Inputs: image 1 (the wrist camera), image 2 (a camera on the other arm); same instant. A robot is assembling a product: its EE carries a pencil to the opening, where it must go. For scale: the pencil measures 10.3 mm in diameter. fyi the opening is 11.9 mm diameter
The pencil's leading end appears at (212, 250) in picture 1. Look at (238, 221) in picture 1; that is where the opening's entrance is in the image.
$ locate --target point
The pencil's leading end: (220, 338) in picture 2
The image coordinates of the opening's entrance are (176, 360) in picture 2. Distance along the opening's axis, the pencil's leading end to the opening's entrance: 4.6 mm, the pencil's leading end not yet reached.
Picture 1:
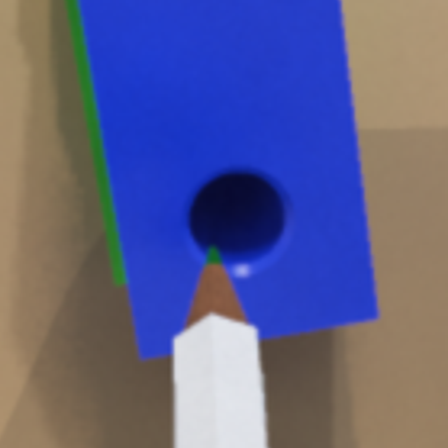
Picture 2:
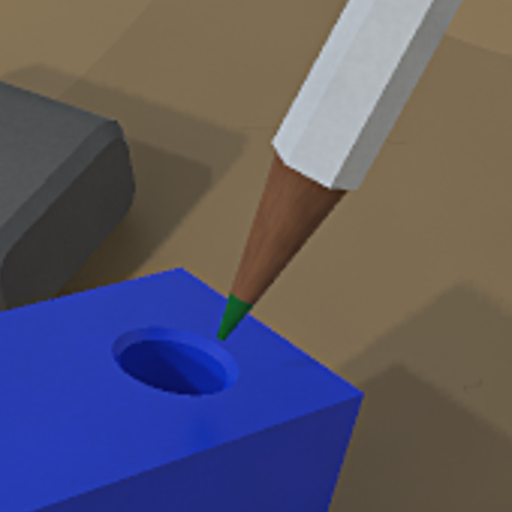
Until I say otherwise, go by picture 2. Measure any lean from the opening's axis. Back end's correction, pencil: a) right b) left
b

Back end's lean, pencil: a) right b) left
a

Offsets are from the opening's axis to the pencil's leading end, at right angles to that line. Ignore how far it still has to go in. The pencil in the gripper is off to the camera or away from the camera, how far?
To the camera, 1.1 mm.

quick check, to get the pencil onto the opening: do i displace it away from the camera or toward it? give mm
away from the camera, 1.1 mm

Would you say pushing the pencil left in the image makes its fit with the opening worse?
No

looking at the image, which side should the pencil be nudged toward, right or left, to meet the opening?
left

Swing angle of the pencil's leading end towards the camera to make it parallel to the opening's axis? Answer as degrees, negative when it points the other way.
-7

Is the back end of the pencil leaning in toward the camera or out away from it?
away
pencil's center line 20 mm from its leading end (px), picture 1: (217, 343)
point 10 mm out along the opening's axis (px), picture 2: (197, 281)
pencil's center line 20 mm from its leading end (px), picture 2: (306, 182)
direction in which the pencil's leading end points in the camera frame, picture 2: [-0.50, 0.84, 0.21]
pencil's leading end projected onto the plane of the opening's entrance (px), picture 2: (210, 374)
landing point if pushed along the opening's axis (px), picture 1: (209, 239)
